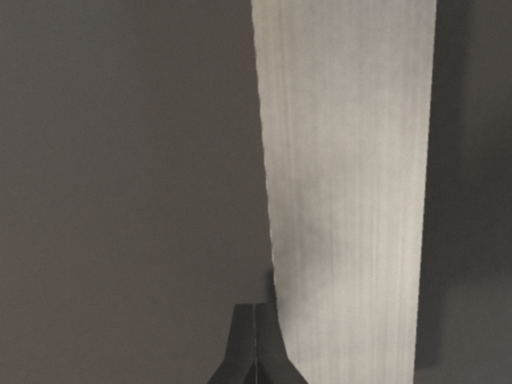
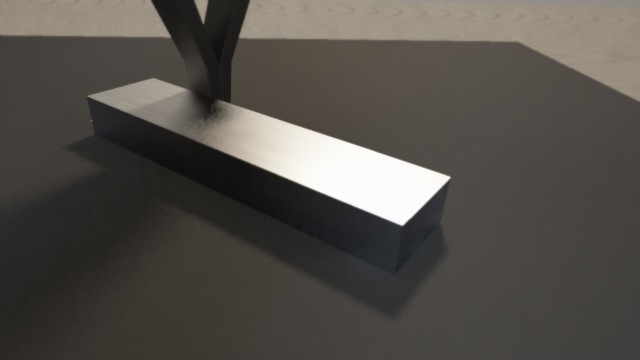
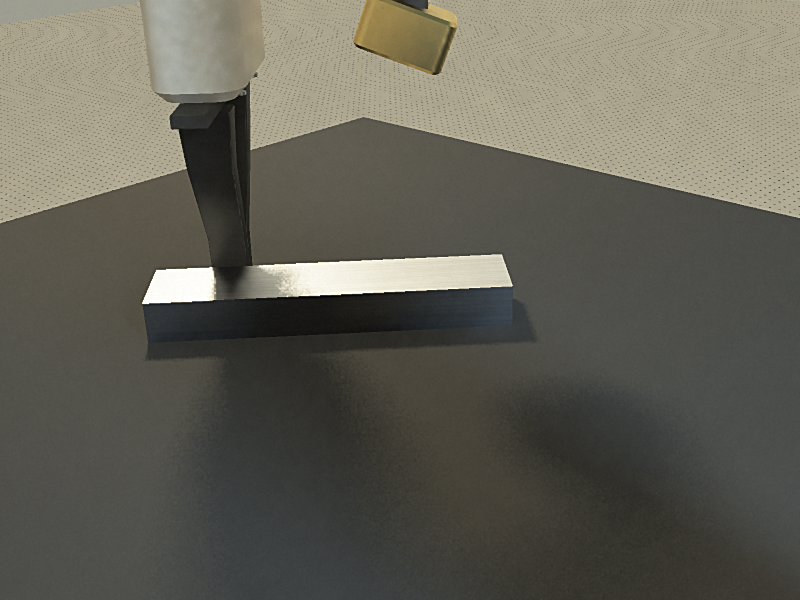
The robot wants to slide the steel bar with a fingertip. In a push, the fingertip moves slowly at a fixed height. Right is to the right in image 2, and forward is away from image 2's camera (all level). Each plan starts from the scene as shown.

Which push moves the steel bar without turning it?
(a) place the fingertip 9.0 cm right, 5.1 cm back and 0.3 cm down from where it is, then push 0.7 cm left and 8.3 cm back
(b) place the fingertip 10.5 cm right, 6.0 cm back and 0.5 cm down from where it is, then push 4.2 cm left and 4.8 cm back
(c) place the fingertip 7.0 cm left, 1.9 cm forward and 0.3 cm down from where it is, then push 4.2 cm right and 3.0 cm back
(c)

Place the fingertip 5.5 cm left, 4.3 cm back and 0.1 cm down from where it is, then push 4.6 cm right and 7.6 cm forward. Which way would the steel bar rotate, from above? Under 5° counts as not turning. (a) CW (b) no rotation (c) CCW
a

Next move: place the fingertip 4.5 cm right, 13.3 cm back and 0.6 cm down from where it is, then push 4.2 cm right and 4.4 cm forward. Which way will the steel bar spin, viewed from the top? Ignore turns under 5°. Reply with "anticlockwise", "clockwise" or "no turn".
anticlockwise

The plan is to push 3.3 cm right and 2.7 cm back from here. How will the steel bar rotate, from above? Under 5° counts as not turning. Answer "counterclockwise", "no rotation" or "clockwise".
no rotation

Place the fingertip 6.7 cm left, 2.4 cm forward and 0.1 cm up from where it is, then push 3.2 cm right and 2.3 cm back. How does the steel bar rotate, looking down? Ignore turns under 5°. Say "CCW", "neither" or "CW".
neither
